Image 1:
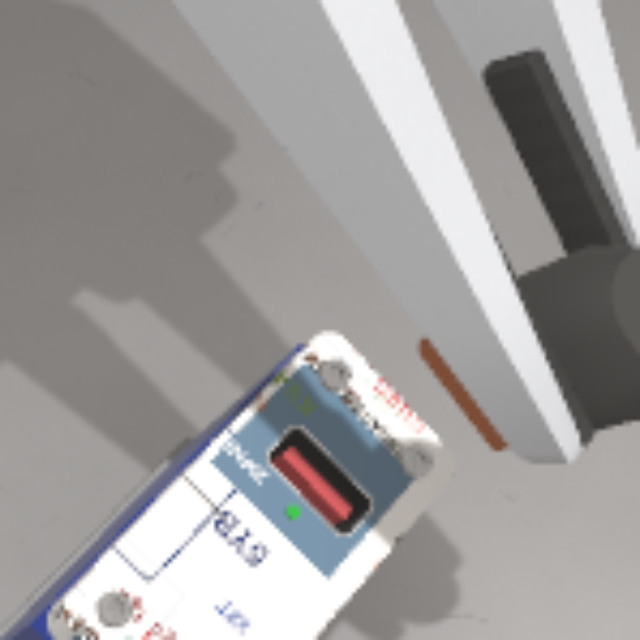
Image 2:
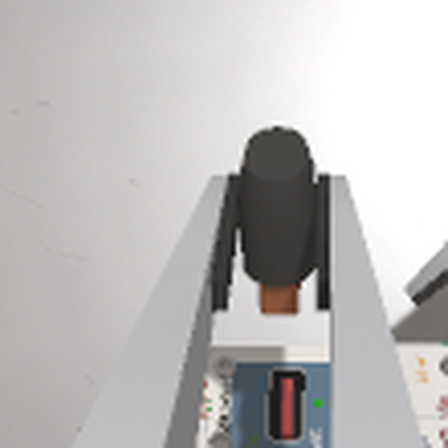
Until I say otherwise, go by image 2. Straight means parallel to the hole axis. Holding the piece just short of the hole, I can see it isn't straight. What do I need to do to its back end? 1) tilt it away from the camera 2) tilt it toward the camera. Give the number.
2

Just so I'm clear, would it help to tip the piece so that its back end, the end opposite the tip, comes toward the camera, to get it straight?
Yes
